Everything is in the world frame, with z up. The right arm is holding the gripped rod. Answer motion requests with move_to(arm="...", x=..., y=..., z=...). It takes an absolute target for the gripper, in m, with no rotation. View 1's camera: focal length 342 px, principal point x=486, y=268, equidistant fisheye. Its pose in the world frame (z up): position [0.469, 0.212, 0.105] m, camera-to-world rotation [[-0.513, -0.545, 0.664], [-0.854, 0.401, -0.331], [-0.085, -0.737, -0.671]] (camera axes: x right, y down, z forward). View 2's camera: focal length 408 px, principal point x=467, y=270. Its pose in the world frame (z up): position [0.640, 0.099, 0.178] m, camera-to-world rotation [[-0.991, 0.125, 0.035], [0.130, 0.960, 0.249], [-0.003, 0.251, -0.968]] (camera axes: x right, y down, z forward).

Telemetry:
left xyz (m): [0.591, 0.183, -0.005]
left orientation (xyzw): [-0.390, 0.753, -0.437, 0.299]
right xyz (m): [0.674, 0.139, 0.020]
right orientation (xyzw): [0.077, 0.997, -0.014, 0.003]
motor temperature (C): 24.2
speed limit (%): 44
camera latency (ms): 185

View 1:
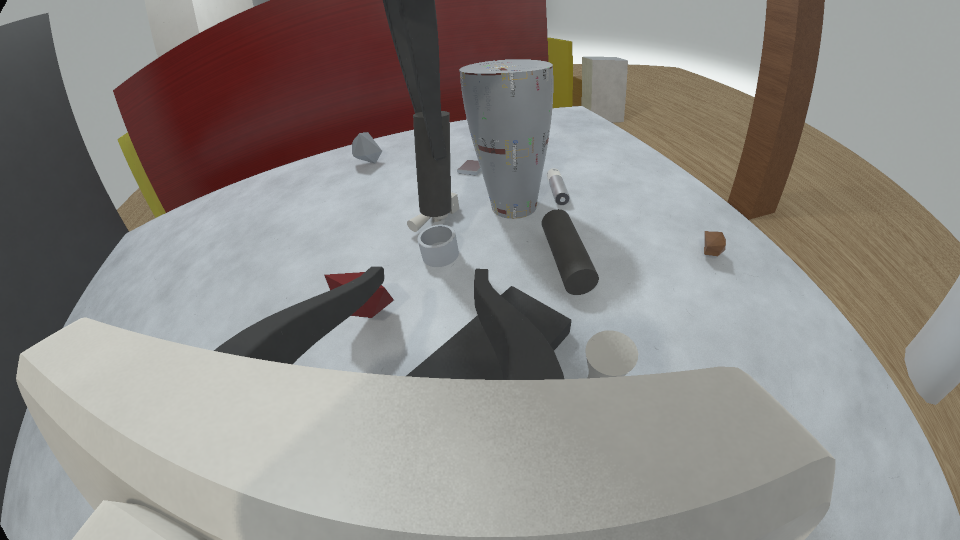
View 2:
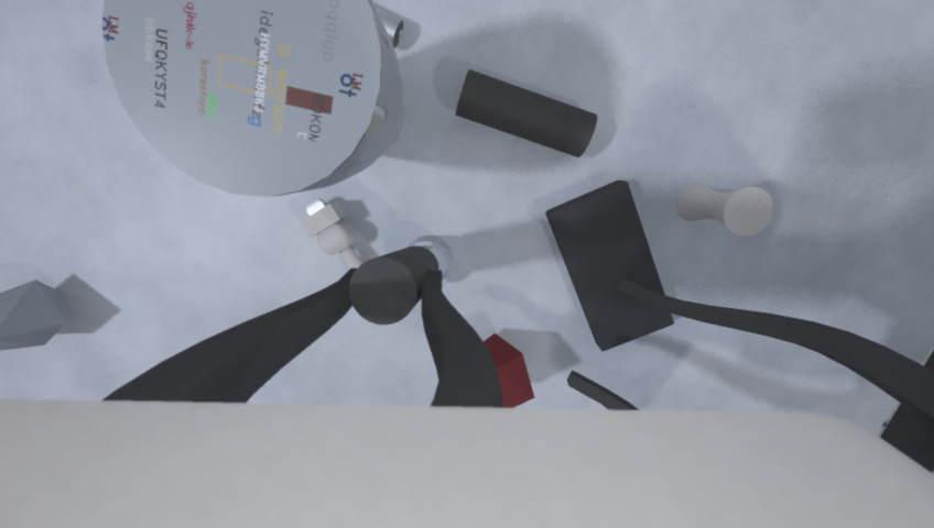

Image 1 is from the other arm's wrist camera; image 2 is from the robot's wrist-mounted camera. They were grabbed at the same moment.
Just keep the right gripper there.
move_to(arm="right", x=0.674, y=0.139, z=0.020)
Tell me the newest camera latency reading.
185 ms
